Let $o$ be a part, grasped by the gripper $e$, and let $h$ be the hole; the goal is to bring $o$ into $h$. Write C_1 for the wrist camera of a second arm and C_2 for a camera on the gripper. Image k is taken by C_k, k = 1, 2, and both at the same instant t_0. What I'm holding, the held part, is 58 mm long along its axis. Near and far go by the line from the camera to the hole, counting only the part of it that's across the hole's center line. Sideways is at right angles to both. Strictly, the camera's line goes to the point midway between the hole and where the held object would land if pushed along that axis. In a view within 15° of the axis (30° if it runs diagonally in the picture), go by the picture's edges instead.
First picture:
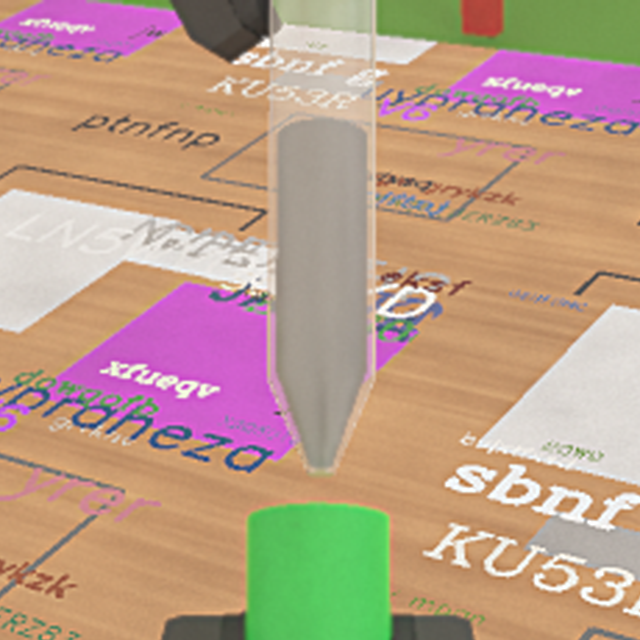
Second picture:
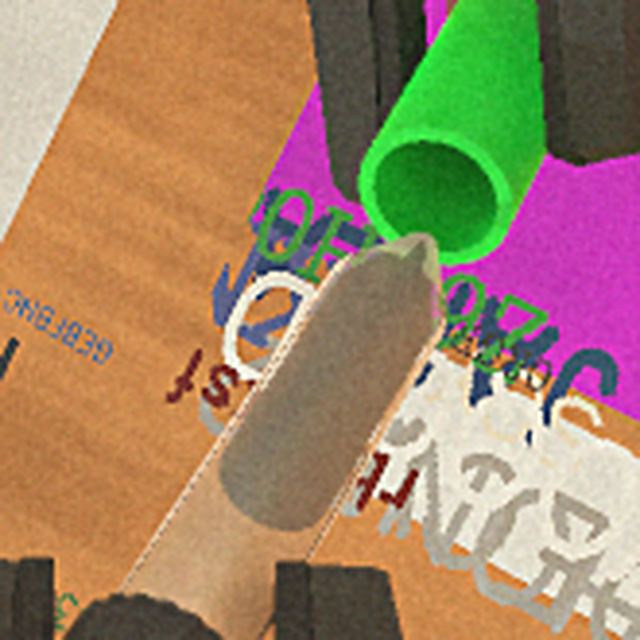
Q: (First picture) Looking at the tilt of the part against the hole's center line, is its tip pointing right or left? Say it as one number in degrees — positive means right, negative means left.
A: -0.1
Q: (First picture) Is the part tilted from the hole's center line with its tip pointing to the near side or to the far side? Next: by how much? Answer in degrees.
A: 2.9° to the far side
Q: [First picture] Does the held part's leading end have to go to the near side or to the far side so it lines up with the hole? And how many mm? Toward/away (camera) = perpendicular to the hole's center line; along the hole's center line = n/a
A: 1.6 mm to the near side
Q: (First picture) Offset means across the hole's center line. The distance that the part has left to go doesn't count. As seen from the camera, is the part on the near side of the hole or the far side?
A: far
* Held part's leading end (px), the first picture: [320, 474]
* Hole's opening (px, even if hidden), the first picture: [318, 519]
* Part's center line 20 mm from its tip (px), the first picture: [321, 264]
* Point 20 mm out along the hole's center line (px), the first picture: [318, 308]
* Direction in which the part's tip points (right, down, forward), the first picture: [0.00, 1.00, -0.09]
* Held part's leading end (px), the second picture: [422, 245]
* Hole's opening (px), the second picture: [434, 197]
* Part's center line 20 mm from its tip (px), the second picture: [334, 386]
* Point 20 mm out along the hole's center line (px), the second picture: [354, 343]
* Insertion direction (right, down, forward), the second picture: [0.35, -0.69, 0.64]
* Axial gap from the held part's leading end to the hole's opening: 4.6 mm
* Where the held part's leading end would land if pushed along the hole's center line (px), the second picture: [439, 213]
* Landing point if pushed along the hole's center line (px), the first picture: [320, 523]
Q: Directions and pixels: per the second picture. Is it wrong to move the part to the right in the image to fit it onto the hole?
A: Yes
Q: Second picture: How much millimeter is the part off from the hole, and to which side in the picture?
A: 1.0 mm to the right
